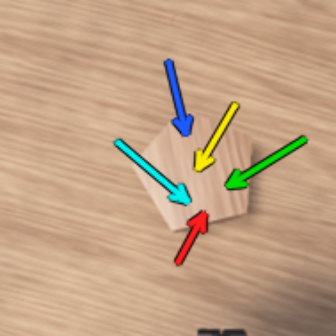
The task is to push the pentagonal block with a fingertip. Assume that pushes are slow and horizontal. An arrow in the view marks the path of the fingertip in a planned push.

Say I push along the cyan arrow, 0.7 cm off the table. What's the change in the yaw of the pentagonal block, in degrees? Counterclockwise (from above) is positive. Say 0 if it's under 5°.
50
